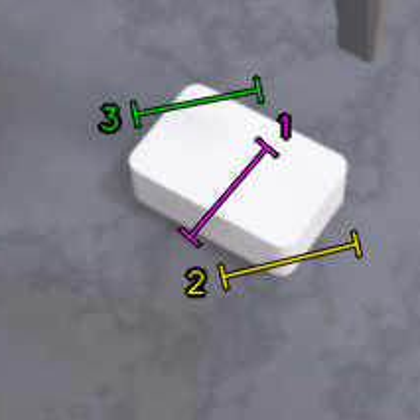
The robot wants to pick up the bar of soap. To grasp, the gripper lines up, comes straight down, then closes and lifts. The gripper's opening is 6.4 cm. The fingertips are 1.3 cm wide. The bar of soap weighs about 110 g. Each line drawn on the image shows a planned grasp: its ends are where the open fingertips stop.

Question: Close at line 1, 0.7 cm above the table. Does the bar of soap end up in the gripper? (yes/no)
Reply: no
